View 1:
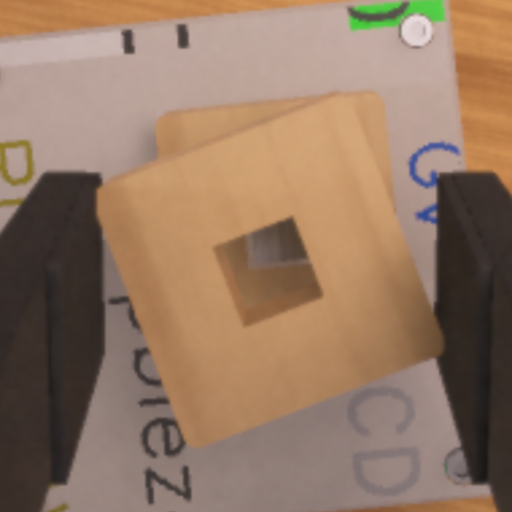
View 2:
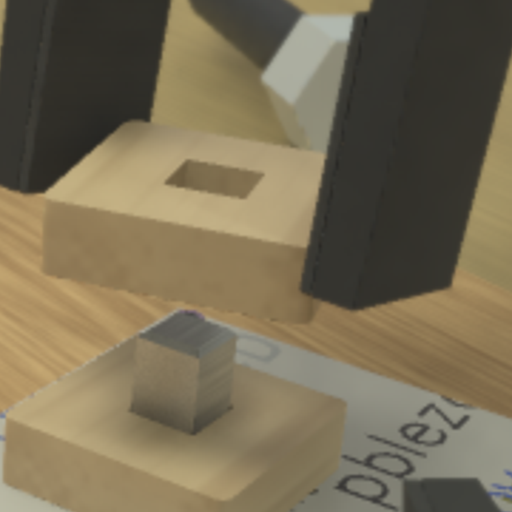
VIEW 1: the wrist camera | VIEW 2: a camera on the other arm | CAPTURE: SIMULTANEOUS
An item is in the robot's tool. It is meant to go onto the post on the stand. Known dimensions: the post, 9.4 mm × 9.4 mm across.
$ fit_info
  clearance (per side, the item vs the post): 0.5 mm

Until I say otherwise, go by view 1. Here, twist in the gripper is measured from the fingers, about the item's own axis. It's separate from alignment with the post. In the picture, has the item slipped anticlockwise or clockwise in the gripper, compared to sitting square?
anticlockwise
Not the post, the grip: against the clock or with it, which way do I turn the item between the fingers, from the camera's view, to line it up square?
with
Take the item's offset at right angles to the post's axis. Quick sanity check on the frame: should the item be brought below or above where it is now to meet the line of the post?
Above
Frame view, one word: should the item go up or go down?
up
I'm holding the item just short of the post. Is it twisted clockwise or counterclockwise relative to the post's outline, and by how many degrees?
Counterclockwise, 15 degrees.
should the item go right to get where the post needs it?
yes
